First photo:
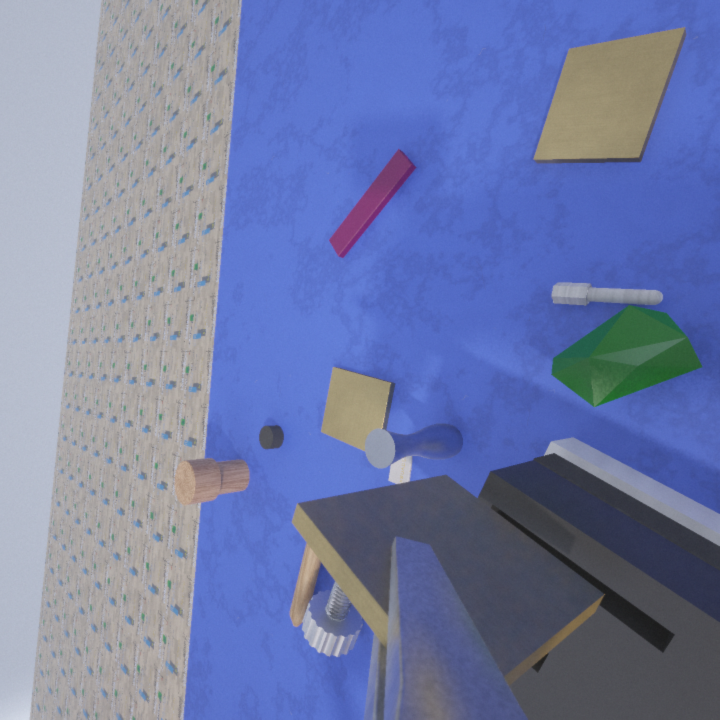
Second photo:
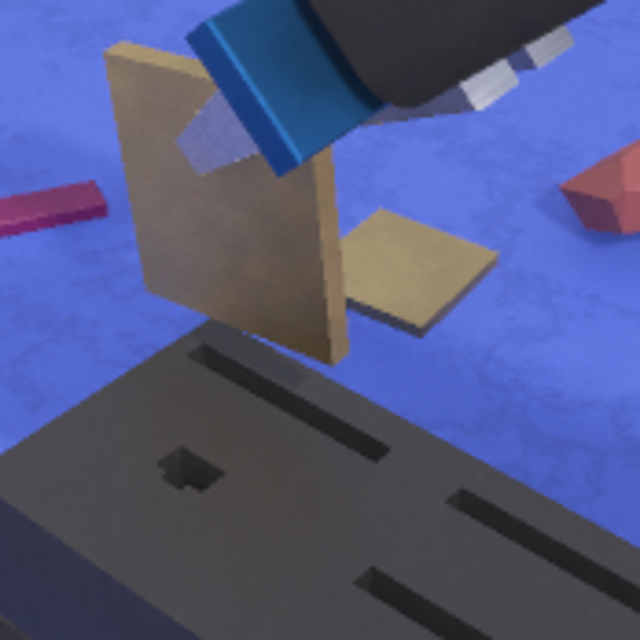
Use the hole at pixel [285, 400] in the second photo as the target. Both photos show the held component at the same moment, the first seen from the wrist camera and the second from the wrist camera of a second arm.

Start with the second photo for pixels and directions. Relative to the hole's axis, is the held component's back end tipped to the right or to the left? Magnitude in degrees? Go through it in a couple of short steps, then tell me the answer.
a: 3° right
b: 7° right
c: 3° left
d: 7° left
Leading end at [243, 321]
50 mm back along its center line: [213, 106]
If it were straight, that would be at [245, 106]
The difference has a component of 32.0 px to the left
At about 5.34 px/mm, that's 32.0 / 5.34 = 6.0 mm
Its back end leans asin(6.0 / 50) = 7° that way, so its leading end points to the right
Answer: d
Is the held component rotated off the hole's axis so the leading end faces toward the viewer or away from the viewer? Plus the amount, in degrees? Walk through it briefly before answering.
Leading end at [243, 321]
50 mm back along its center line: [213, 106]
If it were straight, that would be at [245, 106]
The difference has a component of 1.6 px away from the viewer
At about 2.41 px/mm, that's 1.6 / 2.41 = 0.7 mm
Its back end leans asin(0.7 / 50) = 1° that way, so its leading end points toward the viewer
Answer: 1° toward
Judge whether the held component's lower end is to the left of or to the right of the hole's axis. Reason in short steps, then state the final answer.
Leading end at [243, 321], hole at [285, 400]
Gap along the axis ≈ 10.9 mm
Pushed straight in, it lands at [242, 363]
Its miss has a component of 43.0 px to the left
Scale that way ≈ 4.78 px/mm
Offset = 43.0 / 4.78 = 9.0 mm
Answer: left
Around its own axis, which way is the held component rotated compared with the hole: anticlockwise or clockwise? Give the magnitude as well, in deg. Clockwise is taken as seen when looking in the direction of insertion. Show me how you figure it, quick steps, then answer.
Across its leading end, its midline runs from [234, 328] to [251, 314]
Matched to the hole, that would run from [234, 328] to [252, 315]
So it's rolled about 1° anticlockwise
Answer: 1° anticlockwise
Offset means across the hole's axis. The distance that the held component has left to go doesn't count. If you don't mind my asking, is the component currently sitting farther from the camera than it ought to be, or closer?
farther
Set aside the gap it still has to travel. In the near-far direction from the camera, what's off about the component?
It's too far from the camera.
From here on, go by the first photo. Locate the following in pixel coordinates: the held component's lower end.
[510, 533]
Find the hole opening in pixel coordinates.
[566, 568]
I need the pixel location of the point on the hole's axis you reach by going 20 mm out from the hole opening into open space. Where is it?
[542, 591]
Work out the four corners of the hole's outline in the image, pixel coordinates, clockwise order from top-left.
[492, 504], [675, 634], [663, 653], [485, 519]
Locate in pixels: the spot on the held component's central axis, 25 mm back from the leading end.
[457, 554]
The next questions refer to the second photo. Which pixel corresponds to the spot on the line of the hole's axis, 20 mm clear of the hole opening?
[287, 321]
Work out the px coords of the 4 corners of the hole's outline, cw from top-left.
[184, 355], [203, 343], [393, 448], [375, 463]
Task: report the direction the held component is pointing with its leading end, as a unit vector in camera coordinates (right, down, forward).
[0.08, 0.74, 0.67]
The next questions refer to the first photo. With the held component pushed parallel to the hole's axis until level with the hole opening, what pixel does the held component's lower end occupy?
[524, 525]
